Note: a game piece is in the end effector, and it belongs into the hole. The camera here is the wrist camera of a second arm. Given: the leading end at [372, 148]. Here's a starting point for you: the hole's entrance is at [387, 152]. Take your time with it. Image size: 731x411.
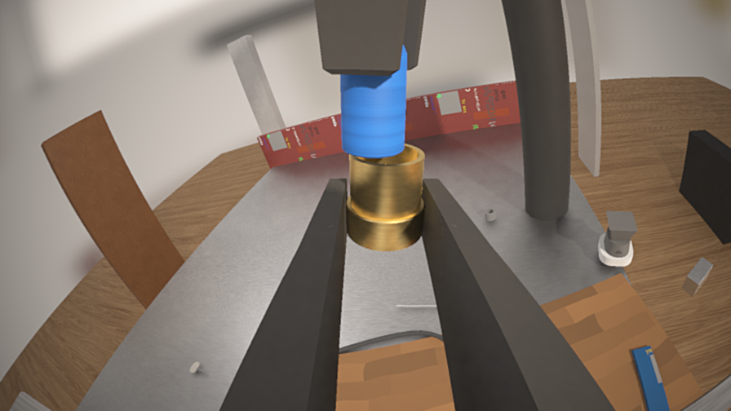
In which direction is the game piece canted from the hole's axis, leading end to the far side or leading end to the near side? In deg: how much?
0°
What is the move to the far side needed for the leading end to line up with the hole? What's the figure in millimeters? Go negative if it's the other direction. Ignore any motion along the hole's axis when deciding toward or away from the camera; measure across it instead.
3.3
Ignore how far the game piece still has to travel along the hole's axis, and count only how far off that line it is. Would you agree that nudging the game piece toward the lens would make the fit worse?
Yes
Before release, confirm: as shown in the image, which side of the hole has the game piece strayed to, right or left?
Left
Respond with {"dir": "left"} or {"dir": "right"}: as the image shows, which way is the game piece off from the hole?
{"dir": "left"}
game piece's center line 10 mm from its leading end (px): [373, 113]
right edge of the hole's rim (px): [419, 153]
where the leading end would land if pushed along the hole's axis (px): [372, 156]
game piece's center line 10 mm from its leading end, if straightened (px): [373, 113]
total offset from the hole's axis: 5.3 mm
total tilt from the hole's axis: 0°
